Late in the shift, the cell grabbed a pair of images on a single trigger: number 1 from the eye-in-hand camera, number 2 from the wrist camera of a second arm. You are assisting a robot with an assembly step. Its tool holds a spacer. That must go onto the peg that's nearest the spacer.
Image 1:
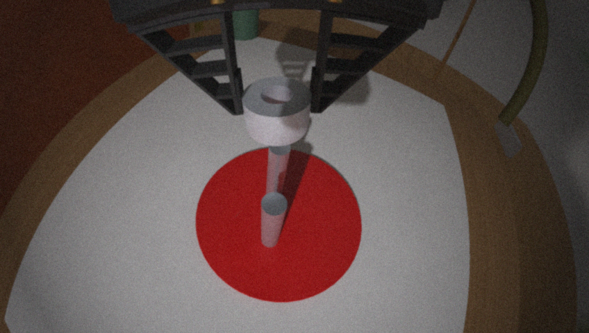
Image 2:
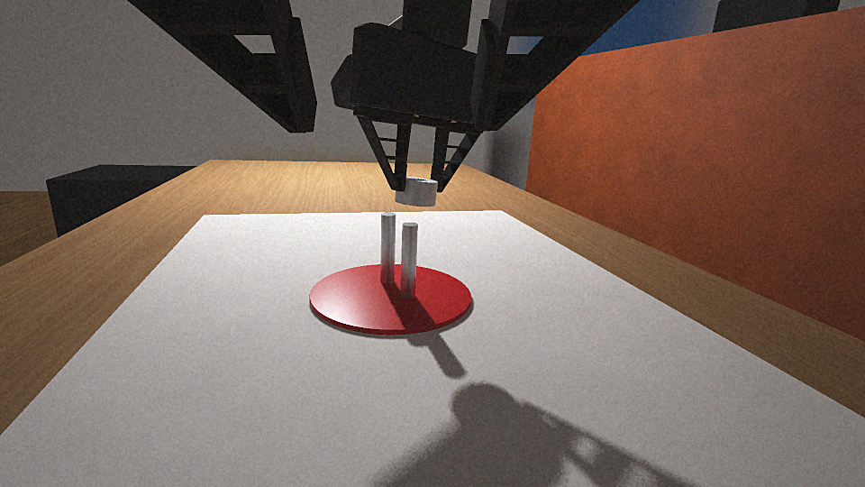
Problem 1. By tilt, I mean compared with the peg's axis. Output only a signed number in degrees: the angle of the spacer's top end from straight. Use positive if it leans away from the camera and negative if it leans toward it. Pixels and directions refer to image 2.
3.8

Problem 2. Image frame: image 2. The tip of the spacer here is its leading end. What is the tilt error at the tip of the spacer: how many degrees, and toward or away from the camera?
3.8° toward the camera

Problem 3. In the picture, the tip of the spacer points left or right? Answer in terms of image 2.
left

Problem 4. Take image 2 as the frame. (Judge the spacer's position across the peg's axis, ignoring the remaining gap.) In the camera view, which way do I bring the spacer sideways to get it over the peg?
To the left

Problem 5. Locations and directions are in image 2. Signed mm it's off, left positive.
-3 mm

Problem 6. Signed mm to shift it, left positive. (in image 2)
3 mm
